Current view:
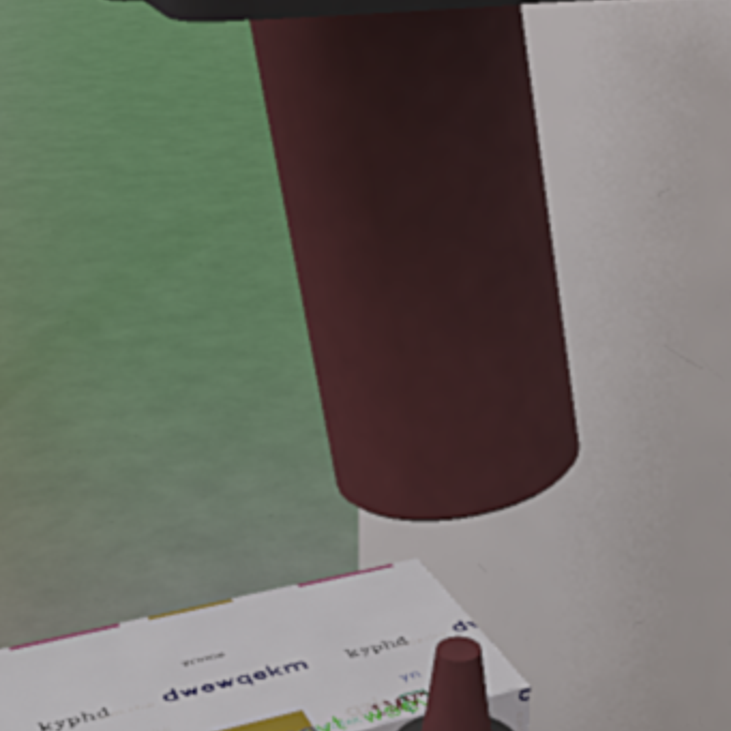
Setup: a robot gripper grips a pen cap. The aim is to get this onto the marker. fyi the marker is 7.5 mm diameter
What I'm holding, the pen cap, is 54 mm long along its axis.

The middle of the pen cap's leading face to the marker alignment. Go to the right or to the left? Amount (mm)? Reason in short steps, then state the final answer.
Leading end at x=458, y=466, marker at x=458, y=648
Gap along the axis ≈ 10.7 mm
Pushed straight on, it lands at x=453, y=668
Its miss has a component of 4.3 px to the left
Scale that way ≈ 20.78 px/mm
Offset = 4.3 / 20.78 = 0.2 mm
=> 0.2 mm right

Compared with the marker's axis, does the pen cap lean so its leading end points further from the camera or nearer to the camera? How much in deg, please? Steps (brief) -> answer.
If it were straight, the pen cap would be seen about 64° from end-on
It's seen about 65° from end-on
Its rear end leans 65 - 64 = 1° further from the camera, so its leading end points nearer to the camera
=> 1° nearer

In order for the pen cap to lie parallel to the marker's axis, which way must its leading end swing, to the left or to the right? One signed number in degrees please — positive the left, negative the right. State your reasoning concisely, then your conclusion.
Leading end at x=458, y=466
20 mm back along its center line: x=388, y=31
If it were straight, that would be at x=468, y=27
The difference has a component of 80.1 px to the left
At about 24.27 px/mm, that's 80.1 / 24.27 = 3.3 mm
Its rear end leans asin(3.3 / 20) = 9° that way, so its leading end points to the right
=> 9

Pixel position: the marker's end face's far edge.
x=458, y=636

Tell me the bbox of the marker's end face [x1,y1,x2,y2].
[435, 636, 481, 661]

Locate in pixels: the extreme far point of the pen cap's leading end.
x=460, y=417

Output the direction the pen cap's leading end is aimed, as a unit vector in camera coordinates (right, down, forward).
[0.14, 0.93, 0.33]

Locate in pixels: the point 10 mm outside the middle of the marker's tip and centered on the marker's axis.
x=463, y=462

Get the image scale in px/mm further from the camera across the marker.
11.3

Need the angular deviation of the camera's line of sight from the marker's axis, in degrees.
58

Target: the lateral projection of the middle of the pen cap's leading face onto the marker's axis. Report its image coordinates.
x=463, y=449
